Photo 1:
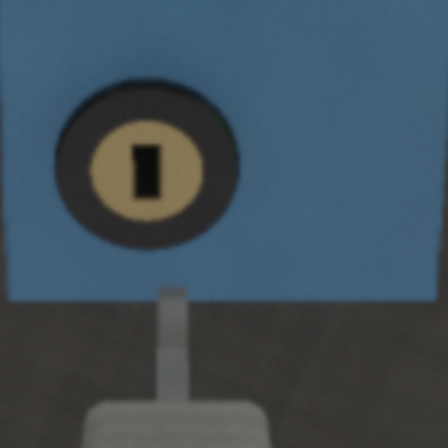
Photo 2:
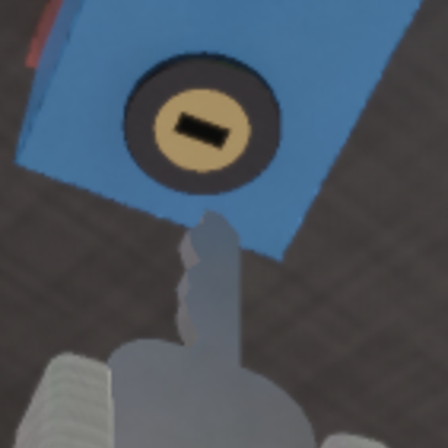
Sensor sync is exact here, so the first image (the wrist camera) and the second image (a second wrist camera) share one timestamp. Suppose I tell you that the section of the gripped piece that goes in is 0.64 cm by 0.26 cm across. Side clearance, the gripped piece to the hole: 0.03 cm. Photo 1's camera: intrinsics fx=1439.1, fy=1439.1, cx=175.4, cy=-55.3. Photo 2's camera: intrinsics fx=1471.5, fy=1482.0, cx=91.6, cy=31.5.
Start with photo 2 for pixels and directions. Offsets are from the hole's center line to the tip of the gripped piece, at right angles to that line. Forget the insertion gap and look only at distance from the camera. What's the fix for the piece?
Move it away from the camera.

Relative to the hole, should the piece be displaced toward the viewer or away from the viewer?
Away from the viewer

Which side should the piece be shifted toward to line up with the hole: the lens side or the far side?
the far side

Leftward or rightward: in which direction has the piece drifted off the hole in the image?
Rightward

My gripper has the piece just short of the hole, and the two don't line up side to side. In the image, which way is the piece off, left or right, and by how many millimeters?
Right, 1 mm
